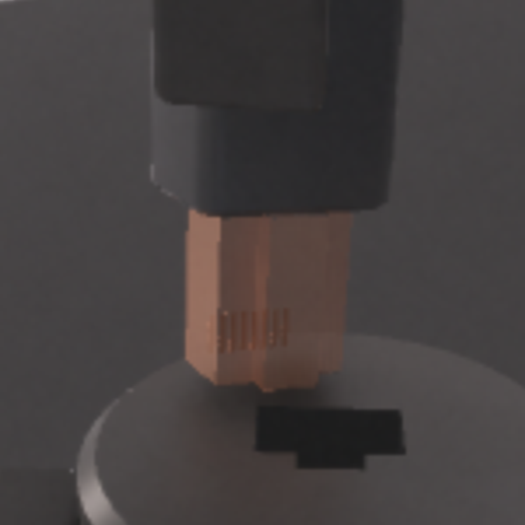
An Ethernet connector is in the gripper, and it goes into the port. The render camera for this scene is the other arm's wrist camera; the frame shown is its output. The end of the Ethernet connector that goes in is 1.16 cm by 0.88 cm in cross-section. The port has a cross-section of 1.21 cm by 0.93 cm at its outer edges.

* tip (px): [263, 367]
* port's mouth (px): [330, 430]
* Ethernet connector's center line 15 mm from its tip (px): [270, 196]
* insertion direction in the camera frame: [-0.09, 0.85, 0.52]
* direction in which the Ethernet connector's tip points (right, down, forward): [-0.09, 0.92, 0.38]
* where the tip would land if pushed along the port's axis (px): [263, 380]

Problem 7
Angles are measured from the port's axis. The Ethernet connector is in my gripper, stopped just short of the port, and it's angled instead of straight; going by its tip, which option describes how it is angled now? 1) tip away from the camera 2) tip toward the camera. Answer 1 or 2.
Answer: 2

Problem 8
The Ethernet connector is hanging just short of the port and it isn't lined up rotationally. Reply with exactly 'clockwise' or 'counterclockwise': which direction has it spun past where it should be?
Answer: counterclockwise

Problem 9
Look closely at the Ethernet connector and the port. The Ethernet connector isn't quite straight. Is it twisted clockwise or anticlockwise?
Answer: anticlockwise

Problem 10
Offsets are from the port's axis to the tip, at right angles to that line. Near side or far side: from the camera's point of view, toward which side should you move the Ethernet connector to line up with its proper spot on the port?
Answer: Near side

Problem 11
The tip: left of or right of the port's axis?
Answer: left

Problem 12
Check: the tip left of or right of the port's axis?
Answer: left
